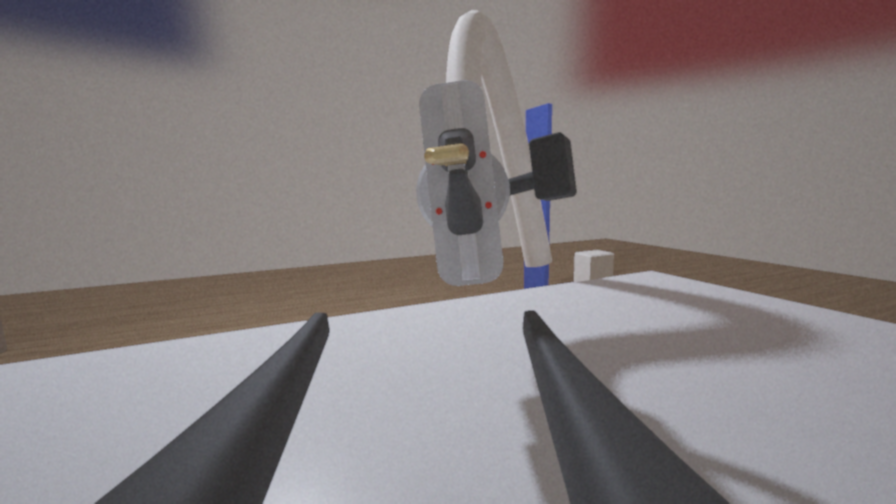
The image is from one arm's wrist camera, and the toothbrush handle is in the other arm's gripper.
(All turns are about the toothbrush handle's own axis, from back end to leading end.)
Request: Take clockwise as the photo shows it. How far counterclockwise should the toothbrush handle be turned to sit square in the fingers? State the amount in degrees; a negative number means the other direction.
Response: 0
